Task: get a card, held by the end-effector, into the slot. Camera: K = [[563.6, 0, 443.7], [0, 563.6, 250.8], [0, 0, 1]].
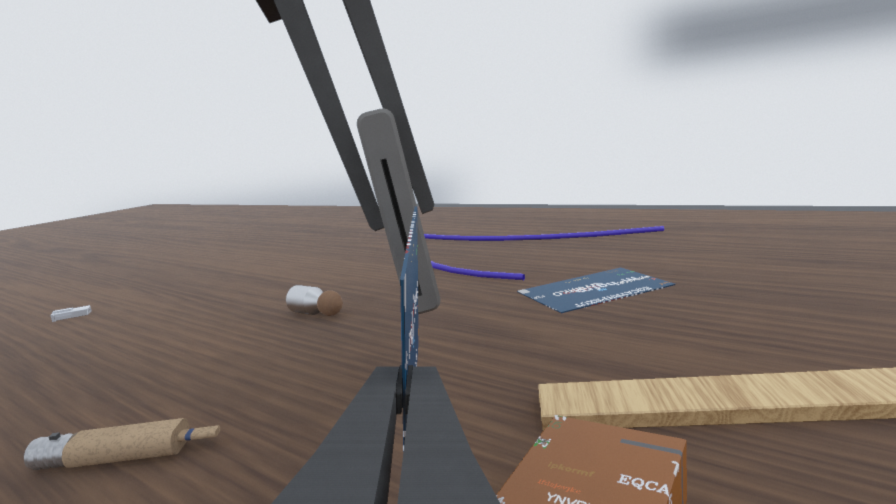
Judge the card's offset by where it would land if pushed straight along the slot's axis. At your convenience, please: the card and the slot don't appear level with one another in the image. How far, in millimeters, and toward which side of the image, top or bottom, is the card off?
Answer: Toward the bottom, 16.4 mm

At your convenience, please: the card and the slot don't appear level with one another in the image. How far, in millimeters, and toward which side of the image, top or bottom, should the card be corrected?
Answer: Toward the top, 16.4 mm

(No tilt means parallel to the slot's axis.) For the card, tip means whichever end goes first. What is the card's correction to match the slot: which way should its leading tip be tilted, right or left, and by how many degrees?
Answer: Left, 6 degrees

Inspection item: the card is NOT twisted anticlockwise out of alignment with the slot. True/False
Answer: True

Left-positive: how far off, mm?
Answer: -4.8 mm
